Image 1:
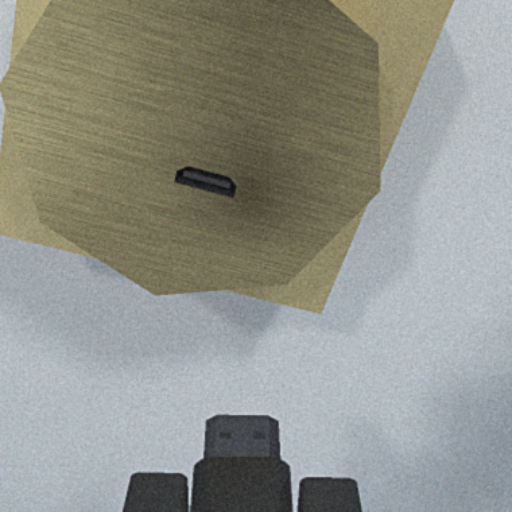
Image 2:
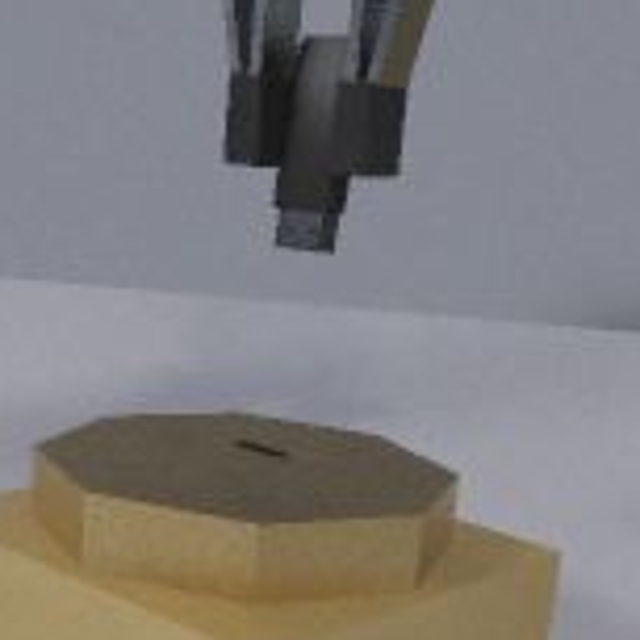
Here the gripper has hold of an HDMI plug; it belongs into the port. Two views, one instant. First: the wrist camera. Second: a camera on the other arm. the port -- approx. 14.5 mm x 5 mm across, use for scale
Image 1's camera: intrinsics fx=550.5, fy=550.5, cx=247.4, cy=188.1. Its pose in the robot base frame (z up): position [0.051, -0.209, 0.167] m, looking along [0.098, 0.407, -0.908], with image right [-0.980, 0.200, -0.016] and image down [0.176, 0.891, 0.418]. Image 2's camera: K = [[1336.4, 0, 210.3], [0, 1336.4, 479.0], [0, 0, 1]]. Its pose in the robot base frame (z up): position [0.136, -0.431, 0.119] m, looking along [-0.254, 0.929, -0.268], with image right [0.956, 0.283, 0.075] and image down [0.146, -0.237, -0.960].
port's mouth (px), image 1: [206, 180]
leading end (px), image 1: [242, 420]
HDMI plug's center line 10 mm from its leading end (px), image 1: [241, 472]
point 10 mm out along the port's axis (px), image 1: [202, 199]
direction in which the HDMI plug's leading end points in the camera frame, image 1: [0.00, -0.58, 0.81]
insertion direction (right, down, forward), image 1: [0.02, -0.42, 0.91]
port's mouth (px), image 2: [260, 449]
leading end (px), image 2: [302, 250]
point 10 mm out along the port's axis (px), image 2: [264, 403]
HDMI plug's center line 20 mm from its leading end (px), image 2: [315, 162]
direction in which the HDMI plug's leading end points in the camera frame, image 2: [-0.15, 0.98, 0.09]
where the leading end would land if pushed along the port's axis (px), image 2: [286, 417]
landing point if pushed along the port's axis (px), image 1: [246, 297]
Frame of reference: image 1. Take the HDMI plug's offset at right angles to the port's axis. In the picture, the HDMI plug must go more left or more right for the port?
More left
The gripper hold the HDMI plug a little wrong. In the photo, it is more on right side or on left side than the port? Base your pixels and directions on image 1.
Right side
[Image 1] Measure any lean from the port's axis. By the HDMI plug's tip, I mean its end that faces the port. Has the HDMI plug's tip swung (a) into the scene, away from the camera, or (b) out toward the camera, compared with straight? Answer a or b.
b
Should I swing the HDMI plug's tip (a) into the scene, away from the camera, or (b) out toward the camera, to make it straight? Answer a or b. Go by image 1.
a
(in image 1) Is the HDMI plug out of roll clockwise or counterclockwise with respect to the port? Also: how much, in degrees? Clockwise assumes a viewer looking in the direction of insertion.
15° counterclockwise
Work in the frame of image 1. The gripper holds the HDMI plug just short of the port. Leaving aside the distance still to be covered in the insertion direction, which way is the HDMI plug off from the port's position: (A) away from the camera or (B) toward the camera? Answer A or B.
A
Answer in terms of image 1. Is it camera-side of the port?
No.
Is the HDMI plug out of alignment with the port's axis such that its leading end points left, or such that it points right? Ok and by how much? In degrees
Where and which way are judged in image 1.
2° left
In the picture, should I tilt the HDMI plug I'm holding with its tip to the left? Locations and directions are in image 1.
No
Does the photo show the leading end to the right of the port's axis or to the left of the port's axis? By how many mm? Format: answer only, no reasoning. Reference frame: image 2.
5 mm right
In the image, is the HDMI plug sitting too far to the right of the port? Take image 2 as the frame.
Yes
